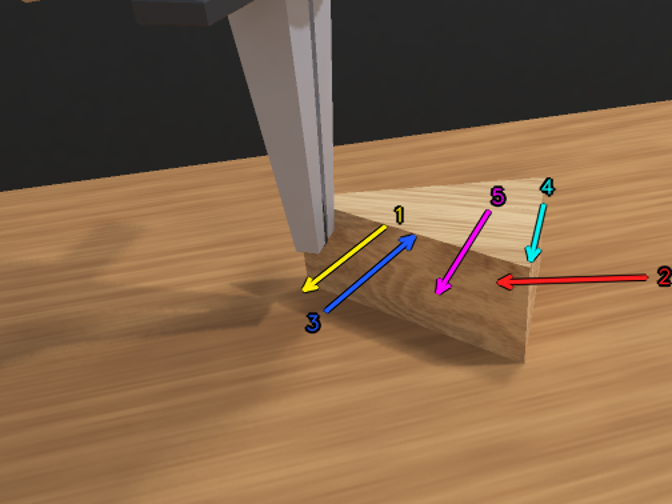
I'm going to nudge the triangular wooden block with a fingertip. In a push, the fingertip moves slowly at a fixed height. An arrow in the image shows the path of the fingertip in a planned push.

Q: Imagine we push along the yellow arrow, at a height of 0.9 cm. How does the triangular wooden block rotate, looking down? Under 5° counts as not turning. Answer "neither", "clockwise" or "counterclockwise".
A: counterclockwise
